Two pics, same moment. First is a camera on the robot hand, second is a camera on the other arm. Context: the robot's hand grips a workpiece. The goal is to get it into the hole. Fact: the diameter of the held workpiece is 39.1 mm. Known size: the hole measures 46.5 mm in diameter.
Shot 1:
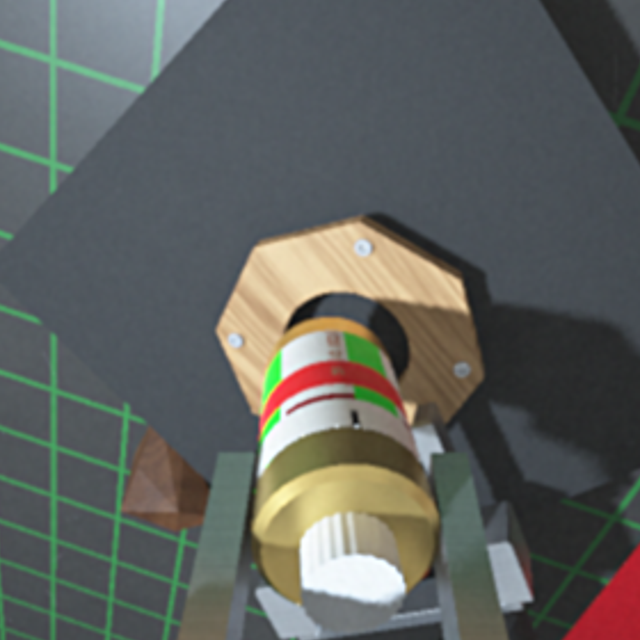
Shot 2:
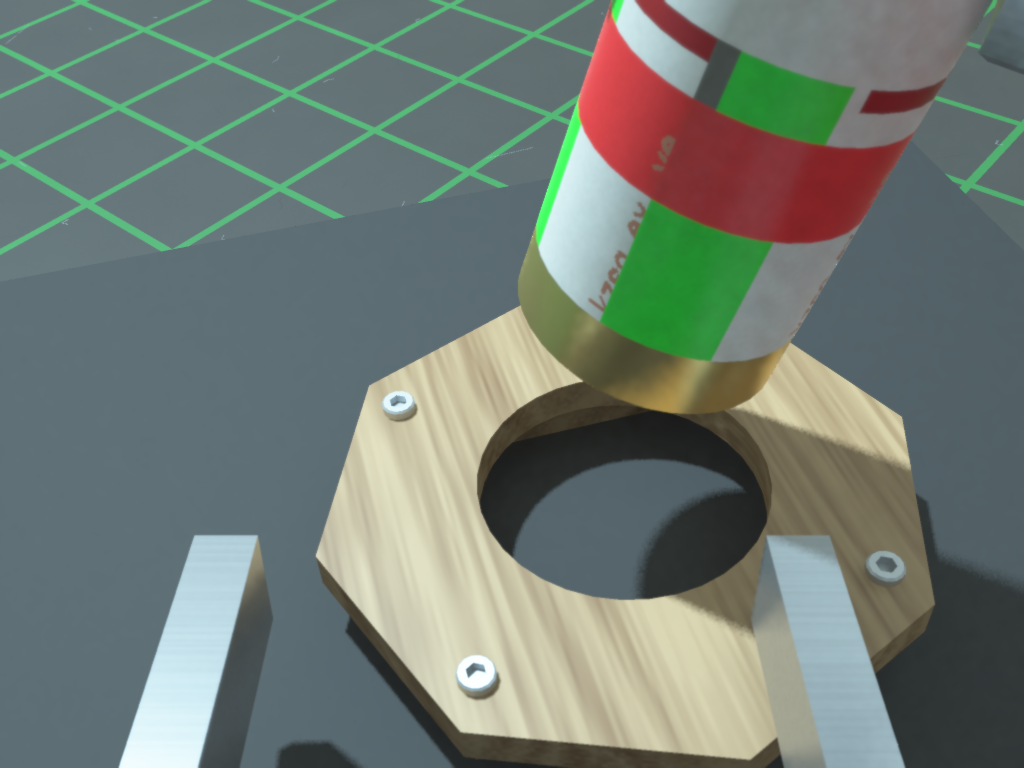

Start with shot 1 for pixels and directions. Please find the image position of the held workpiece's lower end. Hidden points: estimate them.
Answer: (327, 373)
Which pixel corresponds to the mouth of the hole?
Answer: (345, 350)
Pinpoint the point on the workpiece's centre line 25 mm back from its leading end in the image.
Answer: (332, 413)
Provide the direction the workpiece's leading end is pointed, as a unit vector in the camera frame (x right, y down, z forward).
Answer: [-0.07, -0.44, 0.90]
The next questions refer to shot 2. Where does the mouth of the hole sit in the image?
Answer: (622, 478)
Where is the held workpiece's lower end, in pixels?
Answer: (643, 323)
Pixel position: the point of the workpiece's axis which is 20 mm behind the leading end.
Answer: (692, 215)
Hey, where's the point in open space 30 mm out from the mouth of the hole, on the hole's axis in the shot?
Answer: (628, 336)
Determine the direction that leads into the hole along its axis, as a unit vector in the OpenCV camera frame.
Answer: [0.04, 0.72, 0.69]
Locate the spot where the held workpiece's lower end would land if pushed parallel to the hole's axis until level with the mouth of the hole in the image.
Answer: (636, 447)
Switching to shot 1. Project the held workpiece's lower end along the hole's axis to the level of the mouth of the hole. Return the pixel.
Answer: (344, 333)
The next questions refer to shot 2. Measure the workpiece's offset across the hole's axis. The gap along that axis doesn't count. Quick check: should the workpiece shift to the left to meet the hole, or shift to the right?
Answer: It should shift to the left.
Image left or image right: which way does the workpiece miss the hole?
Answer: Image right
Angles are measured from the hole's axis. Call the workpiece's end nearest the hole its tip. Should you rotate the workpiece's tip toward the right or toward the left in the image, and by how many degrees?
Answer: Toward the right, 17°
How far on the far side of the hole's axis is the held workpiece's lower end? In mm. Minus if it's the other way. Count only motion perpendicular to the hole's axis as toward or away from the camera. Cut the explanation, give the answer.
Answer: 6.9
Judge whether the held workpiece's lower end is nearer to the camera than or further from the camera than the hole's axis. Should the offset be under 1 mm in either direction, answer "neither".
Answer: Further
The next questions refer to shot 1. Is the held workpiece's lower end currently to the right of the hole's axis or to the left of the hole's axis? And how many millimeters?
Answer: 2.6 mm left
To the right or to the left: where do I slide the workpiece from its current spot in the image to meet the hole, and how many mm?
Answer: To the right, 2.6 mm
